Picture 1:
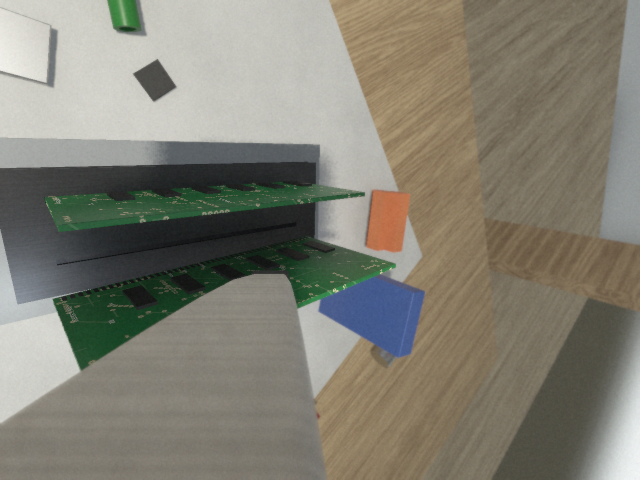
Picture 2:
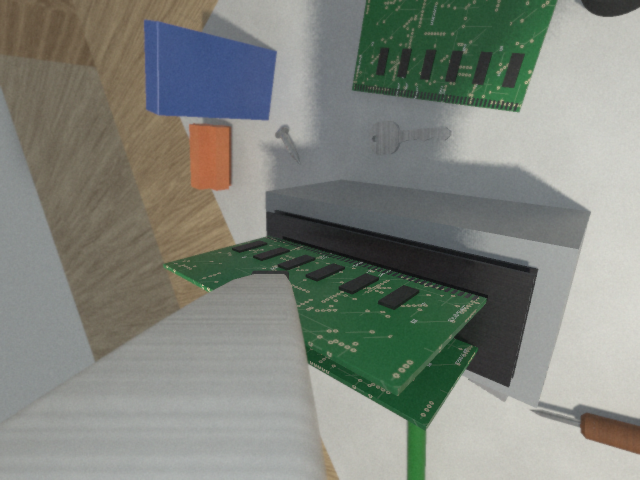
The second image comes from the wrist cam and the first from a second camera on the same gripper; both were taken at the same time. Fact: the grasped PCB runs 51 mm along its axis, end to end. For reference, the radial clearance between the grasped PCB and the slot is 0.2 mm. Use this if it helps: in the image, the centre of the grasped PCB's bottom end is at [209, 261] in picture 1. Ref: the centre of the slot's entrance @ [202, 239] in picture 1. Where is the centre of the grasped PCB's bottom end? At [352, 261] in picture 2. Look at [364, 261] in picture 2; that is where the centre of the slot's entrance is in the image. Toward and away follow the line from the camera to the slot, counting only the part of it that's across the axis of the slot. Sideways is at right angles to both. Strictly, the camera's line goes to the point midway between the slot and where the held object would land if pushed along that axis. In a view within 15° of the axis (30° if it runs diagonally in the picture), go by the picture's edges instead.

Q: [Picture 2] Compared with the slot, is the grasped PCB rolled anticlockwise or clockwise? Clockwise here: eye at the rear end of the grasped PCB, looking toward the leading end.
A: Anticlockwise
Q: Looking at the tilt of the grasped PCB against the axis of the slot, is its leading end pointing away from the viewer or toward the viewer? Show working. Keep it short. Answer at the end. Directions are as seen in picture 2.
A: If it were straight, the grasped PCB would be seen about 39° from end-on
It's seen about 41° from end-on
Its rear end leans 41 - 39 = 2° away from the viewer, so its leading end points toward the viewer
Final answer: Toward
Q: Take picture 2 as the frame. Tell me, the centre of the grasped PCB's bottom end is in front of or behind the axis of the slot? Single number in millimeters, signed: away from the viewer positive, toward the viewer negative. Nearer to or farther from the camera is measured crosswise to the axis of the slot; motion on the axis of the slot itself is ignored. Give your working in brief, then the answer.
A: Picture 2: leading end at [352, 261], slot at [364, 261]
Picture 1: leading end at [209, 261], slot at [202, 239]
Let g be the gap along the axis, d the offset away from picture 2's camera, and s the offset downward in picture 2
s ≈ -2.3 mm
In picture 2 it looks 4.0 mm out along the axis: 0.6 g + 0.8 d + 0.01 s = 4.0
In picture 1 it looks 6.0 mm across the axis (down is positive): -0.96 d - 0.3 s = 6.0
Solving: g = 14.1 mm, d = -5.5 mm
Final answer: -5.5
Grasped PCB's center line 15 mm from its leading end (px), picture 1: [229, 272]
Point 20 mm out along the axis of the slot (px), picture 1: [223, 251]
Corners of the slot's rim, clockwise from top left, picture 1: [63, 258], [293, 222], [293, 226], [64, 264]
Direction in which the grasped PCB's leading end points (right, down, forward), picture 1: [-0.68, -0.21, 0.71]
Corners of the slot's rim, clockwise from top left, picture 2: [285, 236], [481, 293], [480, 298], [285, 240]
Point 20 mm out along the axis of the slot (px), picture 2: [335, 275]
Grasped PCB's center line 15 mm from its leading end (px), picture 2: [326, 272]
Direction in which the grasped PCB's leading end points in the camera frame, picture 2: [0.68, -0.21, 0.71]
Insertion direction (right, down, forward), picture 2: [0.64, -0.22, 0.74]
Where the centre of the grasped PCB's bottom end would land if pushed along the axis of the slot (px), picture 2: [371, 252]
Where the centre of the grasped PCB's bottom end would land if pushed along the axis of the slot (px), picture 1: [195, 252]
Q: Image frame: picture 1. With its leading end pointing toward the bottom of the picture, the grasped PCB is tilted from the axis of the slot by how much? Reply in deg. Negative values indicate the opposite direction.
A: 2
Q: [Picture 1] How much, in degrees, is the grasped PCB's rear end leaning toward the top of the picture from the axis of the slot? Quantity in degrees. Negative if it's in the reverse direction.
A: 2
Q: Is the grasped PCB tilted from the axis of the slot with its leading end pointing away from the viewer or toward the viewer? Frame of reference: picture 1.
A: Toward
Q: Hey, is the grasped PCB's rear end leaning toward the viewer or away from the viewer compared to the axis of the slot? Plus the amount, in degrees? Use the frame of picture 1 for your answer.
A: 2° away
